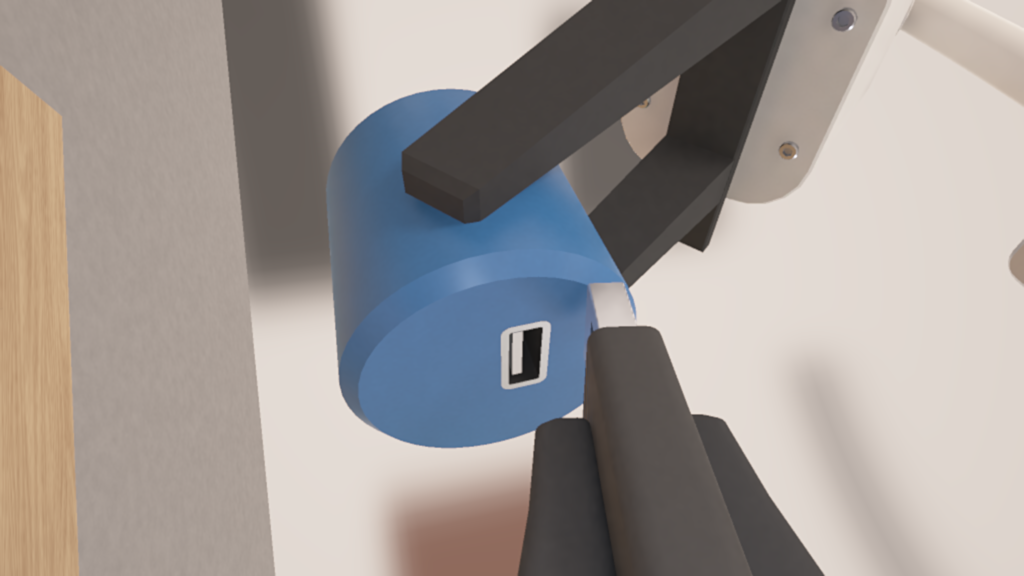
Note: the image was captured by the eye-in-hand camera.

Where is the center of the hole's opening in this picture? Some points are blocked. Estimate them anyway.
(524, 357)
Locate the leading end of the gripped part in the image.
(602, 320)
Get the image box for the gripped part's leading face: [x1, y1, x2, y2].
[583, 281, 623, 356]
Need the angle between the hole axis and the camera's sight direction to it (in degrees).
56
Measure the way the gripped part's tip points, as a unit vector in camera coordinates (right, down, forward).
[-0.01, -0.55, 0.83]
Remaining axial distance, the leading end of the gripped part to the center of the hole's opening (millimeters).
3 mm
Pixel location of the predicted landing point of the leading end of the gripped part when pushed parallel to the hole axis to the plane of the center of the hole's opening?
(595, 305)
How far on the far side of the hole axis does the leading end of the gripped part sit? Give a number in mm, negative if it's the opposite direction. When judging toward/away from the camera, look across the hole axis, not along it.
-5
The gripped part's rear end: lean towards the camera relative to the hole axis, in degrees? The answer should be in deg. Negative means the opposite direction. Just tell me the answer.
17
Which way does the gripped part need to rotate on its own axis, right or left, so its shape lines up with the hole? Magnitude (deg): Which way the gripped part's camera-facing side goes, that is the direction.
0°
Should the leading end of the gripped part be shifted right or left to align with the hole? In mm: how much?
11 mm left
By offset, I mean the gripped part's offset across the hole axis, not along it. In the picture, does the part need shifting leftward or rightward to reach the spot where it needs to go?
It needs shifting leftward.
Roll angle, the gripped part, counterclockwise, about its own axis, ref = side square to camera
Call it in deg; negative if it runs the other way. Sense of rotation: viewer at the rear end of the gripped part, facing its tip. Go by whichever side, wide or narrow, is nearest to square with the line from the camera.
-14
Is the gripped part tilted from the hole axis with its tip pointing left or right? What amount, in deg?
9° right
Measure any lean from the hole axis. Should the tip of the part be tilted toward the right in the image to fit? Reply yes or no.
no
